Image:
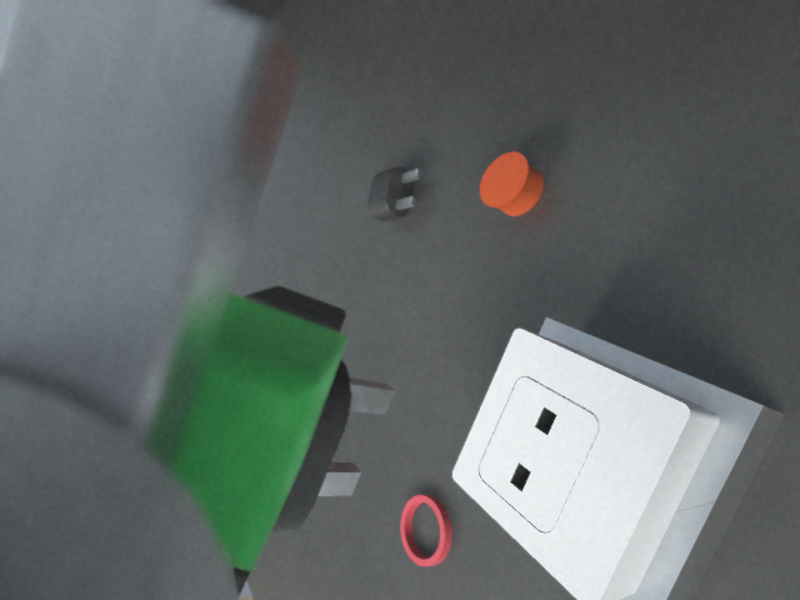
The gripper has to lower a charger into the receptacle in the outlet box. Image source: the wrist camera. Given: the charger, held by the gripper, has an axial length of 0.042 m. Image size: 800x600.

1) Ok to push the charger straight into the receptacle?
Yes. It's lined up and straight, so slide it straight in.
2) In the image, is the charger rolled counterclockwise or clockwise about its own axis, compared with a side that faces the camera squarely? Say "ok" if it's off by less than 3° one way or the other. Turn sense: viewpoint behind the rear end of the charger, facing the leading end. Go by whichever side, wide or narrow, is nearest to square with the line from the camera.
Clockwise
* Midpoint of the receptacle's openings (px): (533, 449)
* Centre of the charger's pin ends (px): (370, 439)
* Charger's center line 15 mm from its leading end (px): (318, 436)
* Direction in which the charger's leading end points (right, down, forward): [0.75, 0.25, 0.62]
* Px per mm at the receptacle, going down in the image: 3.0
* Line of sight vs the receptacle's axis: 32°
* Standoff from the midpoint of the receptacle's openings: 71.7 mm
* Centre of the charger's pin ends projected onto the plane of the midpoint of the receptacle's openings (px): (533, 449)
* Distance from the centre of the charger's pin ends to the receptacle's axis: 0.1 mm
